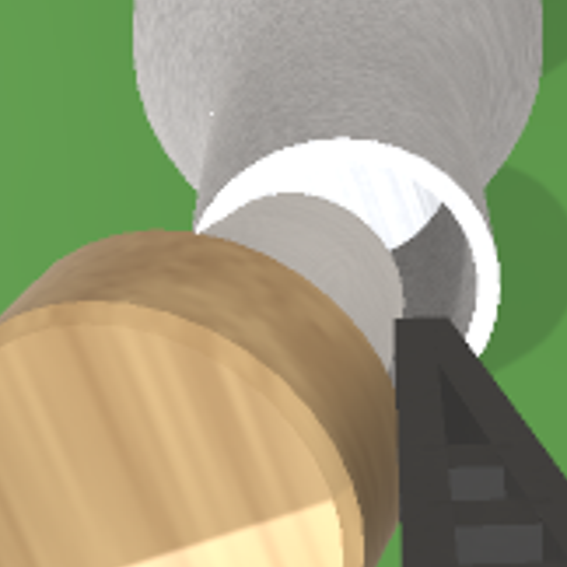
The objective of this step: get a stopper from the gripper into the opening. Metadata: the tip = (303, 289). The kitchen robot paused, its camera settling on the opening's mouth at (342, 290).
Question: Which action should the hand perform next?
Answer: Tilt the stopper's back end 17.5° to the right and 3.8° toward the viewer, pivoting on its tip. Move the stopper 2.9 mm to the right and 2.8 mm away from the viewer. Then slide it straight in.
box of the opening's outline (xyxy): [207, 160, 477, 411]
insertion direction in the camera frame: [-0.02, -0.47, 0.88]
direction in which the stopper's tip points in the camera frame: [0.29, -0.50, 0.82]
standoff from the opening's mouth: 6.5 mm
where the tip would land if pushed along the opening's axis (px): (304, 256)
